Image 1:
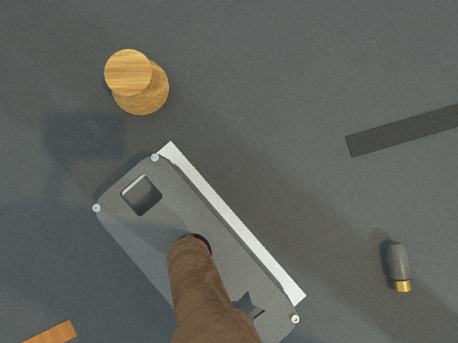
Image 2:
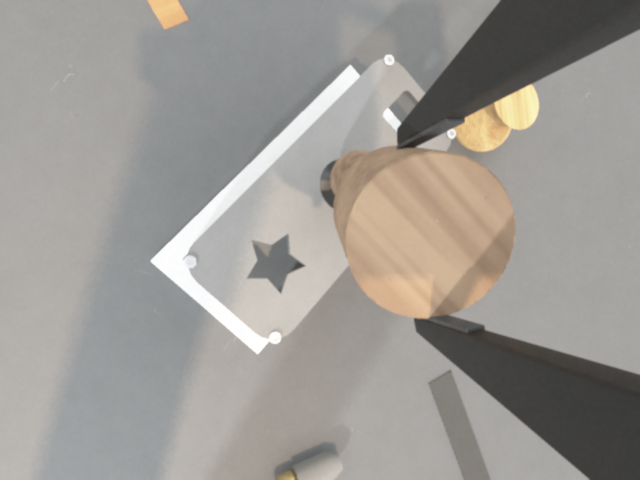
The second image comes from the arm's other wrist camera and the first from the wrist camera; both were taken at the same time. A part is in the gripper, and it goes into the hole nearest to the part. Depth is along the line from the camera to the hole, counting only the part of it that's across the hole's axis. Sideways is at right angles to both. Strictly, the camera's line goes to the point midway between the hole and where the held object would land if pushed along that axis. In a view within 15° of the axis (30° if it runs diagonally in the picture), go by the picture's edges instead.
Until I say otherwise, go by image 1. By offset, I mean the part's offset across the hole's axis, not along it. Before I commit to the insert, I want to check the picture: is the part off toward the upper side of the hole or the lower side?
It's off toward the upper side in the picture.
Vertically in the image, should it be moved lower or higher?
Lower
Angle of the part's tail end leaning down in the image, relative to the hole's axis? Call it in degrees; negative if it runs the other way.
16
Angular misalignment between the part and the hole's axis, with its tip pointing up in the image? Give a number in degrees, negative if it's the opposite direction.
16
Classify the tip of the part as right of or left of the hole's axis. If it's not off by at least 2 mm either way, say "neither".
neither
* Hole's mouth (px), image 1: [191, 253]
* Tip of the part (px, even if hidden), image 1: [187, 255]
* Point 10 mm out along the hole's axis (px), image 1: [190, 255]
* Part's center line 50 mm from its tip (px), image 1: [199, 294]
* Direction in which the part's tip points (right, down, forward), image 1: [-0.26, -0.22, 0.94]
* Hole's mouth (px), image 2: [345, 185]
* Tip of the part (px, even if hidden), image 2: [358, 178]
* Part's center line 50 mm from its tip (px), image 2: [374, 191]
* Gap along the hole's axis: 16 mm
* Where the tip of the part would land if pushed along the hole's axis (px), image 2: [347, 183]
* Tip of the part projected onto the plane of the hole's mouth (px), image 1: [190, 251]
